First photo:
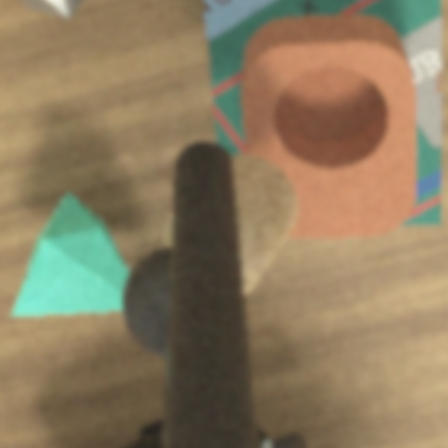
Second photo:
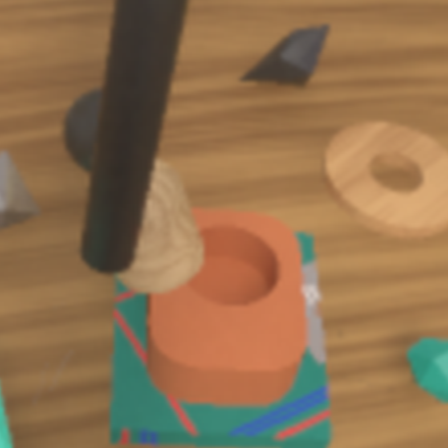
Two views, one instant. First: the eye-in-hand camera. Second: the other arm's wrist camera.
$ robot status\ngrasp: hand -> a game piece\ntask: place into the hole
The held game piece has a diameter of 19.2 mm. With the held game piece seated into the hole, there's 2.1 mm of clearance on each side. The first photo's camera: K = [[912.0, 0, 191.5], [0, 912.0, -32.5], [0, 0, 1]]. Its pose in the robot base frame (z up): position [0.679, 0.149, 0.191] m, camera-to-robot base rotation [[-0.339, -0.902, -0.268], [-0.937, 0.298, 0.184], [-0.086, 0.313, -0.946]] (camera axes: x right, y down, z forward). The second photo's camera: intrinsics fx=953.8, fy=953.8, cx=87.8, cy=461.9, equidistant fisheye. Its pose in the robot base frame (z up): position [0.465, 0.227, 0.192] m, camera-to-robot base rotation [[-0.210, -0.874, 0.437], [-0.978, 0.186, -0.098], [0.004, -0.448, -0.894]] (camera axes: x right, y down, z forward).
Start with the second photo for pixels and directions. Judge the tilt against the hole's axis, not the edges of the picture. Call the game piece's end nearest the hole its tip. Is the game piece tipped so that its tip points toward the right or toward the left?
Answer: Its tip points toward the right.
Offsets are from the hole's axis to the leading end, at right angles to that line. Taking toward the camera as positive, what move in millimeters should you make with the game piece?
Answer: -12.4 mm
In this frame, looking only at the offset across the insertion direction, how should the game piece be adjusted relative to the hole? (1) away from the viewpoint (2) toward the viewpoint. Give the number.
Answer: 1
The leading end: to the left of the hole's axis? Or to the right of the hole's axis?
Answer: left
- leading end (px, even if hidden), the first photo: (252, 198)
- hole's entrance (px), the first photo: (331, 118)
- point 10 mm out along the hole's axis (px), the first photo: (334, 142)
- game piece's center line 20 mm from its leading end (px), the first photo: (213, 249)
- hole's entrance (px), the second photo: (229, 264)
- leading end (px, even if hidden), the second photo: (160, 260)
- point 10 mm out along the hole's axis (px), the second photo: (235, 236)
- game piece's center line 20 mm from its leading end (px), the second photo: (134, 193)
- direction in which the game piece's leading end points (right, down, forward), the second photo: [0.32, 0.51, 0.80]
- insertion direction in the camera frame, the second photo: [0.00, 0.45, 0.89]
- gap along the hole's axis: 12.6 mm
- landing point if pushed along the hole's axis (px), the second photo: (157, 296)
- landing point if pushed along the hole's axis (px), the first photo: (254, 165)
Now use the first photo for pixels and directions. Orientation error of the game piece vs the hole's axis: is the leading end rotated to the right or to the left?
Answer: right
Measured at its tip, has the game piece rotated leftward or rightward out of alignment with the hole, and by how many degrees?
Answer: Rightward, 19°
